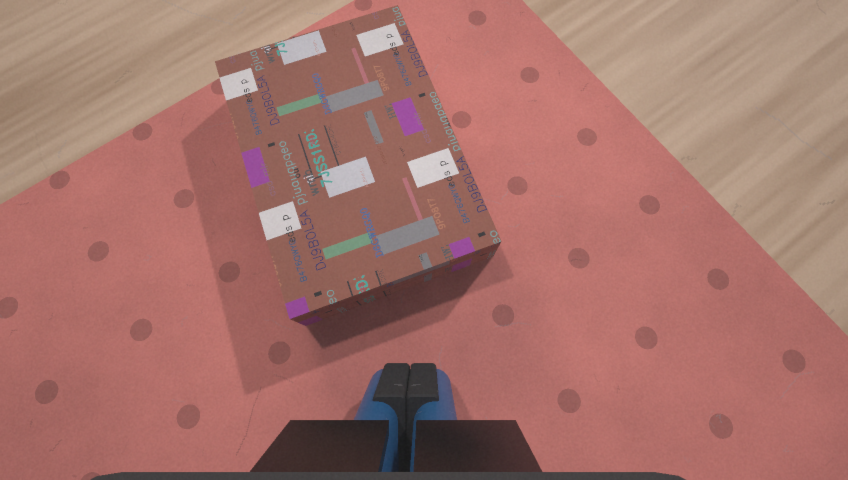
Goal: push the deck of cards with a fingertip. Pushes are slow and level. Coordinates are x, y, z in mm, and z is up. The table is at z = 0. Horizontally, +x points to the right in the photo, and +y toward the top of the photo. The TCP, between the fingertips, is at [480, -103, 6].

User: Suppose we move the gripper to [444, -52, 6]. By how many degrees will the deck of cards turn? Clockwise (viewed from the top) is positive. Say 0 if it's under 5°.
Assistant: 25
